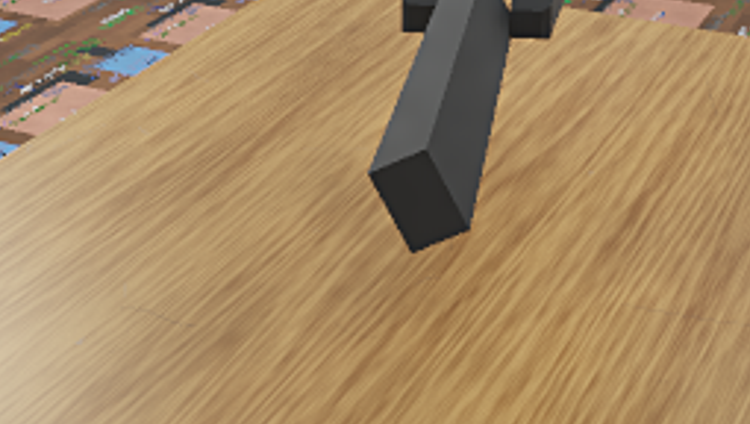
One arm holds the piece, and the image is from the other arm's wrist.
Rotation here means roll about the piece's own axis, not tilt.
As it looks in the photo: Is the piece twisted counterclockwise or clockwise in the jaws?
counterclockwise
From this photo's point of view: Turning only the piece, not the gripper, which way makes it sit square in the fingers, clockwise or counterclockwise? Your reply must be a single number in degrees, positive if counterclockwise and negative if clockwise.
-28
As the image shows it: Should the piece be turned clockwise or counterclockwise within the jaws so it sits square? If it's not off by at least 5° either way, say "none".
clockwise
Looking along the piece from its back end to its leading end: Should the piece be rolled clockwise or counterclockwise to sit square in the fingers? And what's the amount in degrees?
counterclockwise, 28°
